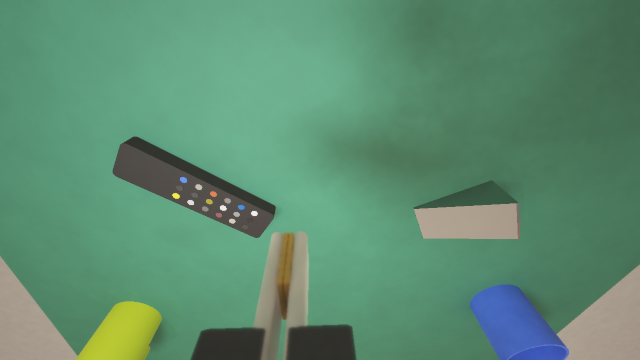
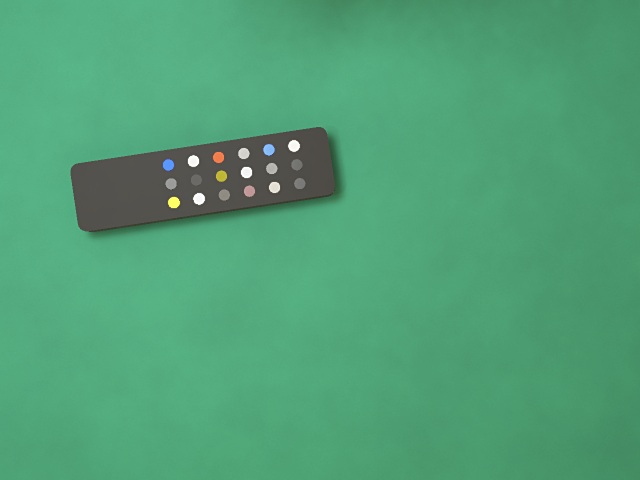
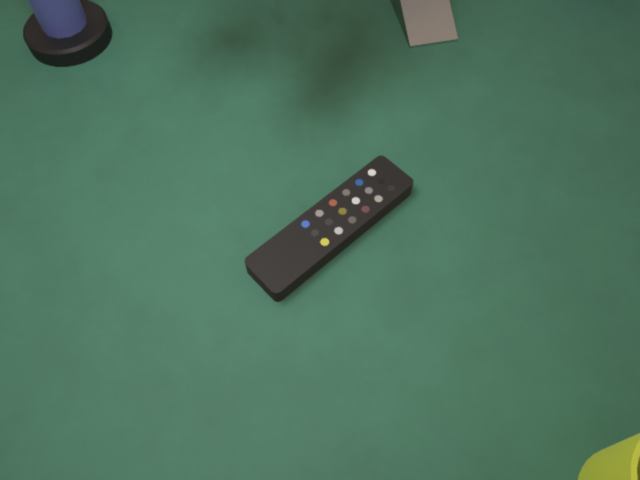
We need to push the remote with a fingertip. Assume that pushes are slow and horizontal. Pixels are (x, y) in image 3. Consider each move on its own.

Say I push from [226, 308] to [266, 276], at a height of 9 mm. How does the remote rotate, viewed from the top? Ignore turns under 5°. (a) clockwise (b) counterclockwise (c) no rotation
c

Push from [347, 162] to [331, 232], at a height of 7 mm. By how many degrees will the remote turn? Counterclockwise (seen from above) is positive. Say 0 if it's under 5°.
-17

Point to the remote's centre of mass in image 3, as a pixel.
[332, 224]

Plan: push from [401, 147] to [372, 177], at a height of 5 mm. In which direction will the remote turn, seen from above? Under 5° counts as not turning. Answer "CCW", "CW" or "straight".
straight

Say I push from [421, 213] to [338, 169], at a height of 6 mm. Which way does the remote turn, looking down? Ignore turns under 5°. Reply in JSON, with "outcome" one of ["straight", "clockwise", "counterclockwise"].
{"outcome": "counterclockwise"}

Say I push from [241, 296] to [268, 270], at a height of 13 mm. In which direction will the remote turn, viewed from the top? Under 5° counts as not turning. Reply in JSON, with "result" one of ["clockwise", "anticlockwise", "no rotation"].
{"result": "no rotation"}

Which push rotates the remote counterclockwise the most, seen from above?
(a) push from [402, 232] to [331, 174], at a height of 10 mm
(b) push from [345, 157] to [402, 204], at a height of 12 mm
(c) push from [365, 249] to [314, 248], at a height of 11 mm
(a)

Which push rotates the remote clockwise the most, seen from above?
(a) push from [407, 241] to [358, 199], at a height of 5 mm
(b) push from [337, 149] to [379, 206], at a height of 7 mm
(b)

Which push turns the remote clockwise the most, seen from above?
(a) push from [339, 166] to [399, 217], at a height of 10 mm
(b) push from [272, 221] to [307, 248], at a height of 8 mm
(a)
